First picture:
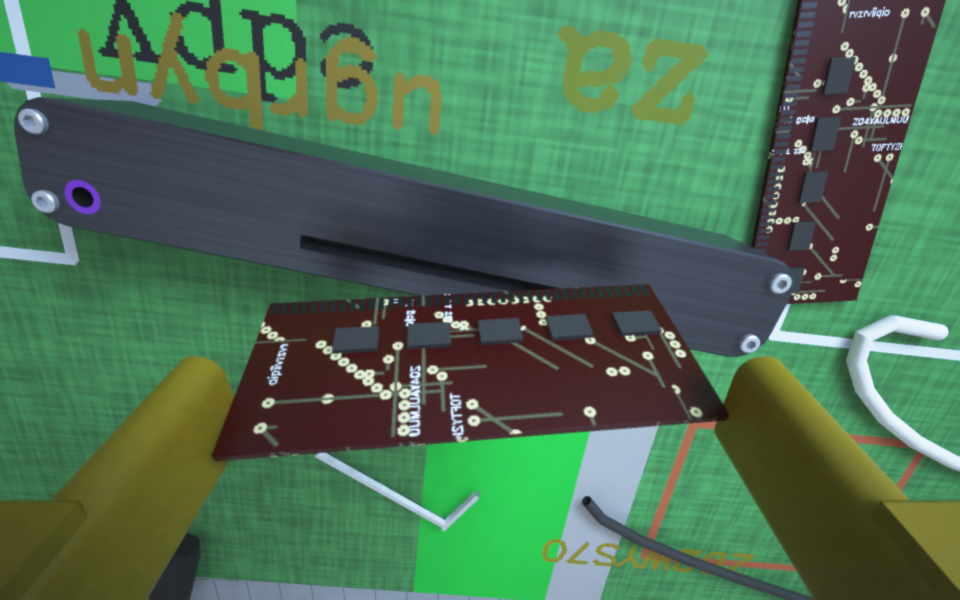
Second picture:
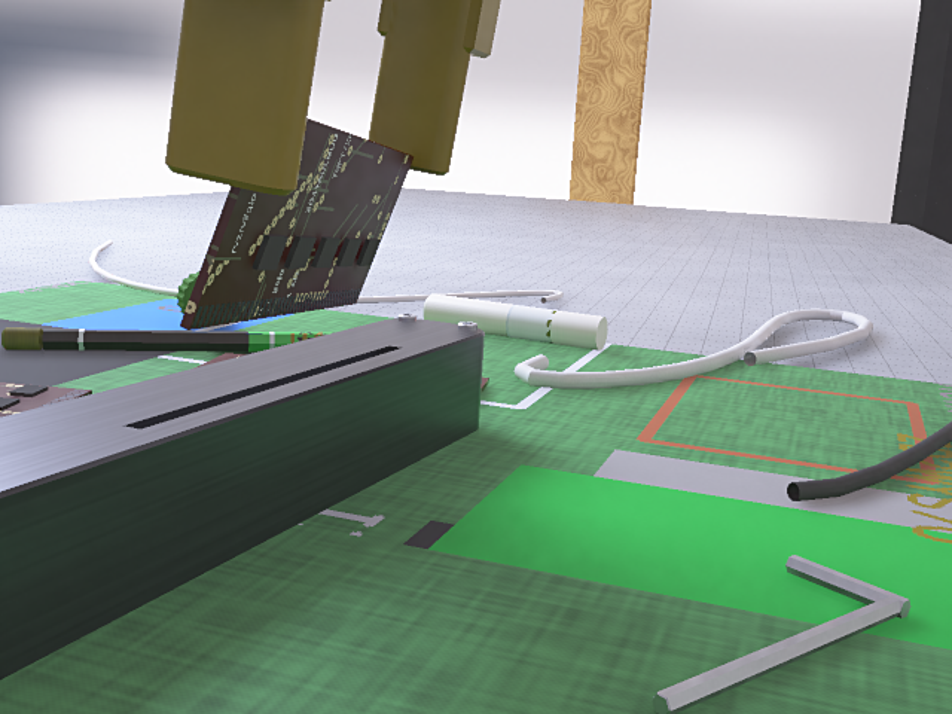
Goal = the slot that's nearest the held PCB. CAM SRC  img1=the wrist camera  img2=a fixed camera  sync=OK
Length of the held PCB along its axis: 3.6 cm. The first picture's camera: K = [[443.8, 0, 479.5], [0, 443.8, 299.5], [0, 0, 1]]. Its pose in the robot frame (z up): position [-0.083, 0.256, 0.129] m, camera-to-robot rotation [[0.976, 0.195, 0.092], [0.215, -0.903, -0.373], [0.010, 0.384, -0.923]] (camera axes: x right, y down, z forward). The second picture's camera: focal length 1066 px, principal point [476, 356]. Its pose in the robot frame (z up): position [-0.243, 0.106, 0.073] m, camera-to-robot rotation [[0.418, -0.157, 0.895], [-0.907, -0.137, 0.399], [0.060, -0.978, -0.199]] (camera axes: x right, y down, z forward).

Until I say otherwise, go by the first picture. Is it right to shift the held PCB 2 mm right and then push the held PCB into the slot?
Not yet. Swing the held PCB's back end 5.8° left and 18.1° closer to the camera, pivoting on its leading end. Twist it 12.5° clockwise, as seen from its back end. Then make that move, and push it straight in.
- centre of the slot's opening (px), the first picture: [473, 277]
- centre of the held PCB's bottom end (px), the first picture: [466, 295]
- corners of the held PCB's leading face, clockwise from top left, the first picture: [280, 302], [640, 283], [638, 289], [282, 307]
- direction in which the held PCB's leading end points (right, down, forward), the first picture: [-0.10, -0.65, 0.75]
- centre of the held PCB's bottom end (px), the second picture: [285, 313]
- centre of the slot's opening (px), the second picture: [288, 379]
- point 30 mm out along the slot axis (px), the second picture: [292, 222]
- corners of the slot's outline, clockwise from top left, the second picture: [123, 425], [389, 345], [402, 347], [141, 429]
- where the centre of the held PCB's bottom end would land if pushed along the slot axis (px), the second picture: [283, 381]
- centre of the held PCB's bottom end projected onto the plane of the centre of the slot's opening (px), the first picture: [467, 275]
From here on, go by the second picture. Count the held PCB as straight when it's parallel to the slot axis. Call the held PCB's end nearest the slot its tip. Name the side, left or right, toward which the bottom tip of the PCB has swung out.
left
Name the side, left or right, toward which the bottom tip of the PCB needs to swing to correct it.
right
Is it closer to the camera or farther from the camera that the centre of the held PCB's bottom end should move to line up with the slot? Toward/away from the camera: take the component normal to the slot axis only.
farther
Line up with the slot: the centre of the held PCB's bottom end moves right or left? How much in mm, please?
right, 1 mm
